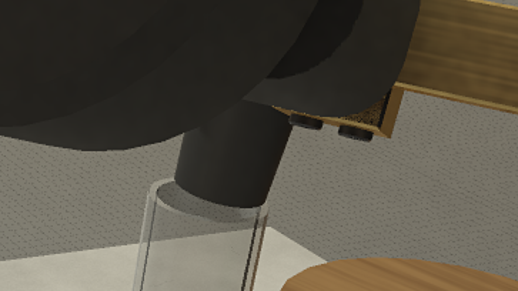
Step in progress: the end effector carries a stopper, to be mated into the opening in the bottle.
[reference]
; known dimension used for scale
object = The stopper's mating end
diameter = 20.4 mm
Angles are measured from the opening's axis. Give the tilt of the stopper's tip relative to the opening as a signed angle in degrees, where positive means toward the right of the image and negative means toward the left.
-5°

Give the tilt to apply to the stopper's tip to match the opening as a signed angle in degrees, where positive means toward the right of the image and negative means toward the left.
+5°

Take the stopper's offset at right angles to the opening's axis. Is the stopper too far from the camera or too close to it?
Too close to the camera, by 3 mm.

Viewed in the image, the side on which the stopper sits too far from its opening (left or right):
Right

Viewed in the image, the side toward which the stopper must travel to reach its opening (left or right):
Left

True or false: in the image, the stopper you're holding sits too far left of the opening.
False
